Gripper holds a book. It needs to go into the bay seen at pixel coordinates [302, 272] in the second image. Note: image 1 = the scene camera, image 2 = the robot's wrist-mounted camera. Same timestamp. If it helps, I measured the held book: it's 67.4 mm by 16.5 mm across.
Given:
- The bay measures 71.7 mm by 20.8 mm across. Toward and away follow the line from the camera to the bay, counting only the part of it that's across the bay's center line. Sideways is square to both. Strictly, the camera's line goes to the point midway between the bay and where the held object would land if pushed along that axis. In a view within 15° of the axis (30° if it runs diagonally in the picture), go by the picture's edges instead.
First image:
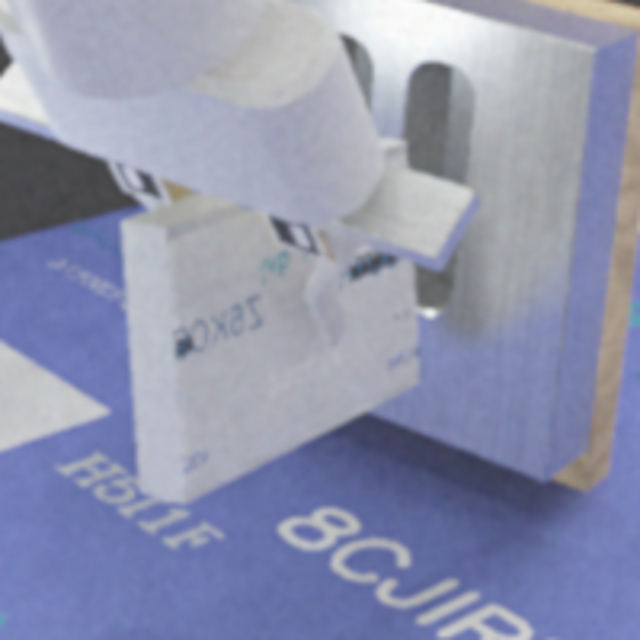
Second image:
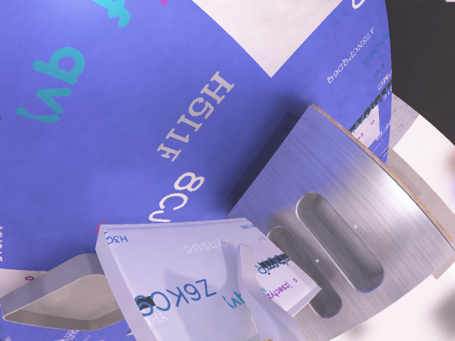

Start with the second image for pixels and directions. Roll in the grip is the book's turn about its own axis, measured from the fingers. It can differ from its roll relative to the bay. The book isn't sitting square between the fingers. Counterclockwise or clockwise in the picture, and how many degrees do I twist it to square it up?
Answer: Clockwise, 11°

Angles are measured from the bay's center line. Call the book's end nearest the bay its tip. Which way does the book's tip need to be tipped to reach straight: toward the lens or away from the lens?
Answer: Toward the lens, by 5°.

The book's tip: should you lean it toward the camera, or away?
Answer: toward

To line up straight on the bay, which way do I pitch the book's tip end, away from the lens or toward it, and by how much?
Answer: Toward the lens, 5°

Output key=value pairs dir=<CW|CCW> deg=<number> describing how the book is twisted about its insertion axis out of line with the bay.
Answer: dir=CCW deg=11

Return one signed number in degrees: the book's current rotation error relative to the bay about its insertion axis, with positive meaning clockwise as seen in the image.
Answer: -11

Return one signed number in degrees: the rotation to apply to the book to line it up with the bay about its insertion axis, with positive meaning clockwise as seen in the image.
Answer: 11

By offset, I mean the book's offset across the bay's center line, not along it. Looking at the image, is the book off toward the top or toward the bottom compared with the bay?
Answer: It's off toward the top of the image.

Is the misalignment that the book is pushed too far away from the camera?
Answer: Yes

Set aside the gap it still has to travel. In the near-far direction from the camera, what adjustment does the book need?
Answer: Move it nearer the camera.
